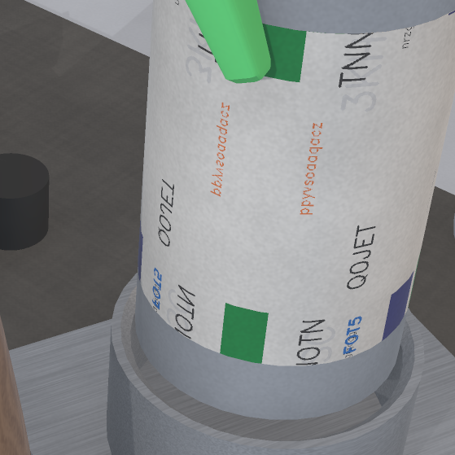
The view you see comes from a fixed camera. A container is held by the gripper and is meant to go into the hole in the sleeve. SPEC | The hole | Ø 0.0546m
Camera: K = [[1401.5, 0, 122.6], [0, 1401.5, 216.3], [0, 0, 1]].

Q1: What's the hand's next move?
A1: It's lined up and straight, so guide it straight in.
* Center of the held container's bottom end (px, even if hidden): [265, 331]
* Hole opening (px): [267, 333]
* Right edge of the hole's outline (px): [404, 353]
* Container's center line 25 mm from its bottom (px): [279, 233]
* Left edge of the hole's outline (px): [132, 313]
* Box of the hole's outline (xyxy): [131, 247, 404, 433]
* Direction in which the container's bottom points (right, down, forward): [-0.04, 0.79, 0.61]
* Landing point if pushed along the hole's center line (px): [265, 332]
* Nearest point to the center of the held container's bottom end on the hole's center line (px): [267, 332]
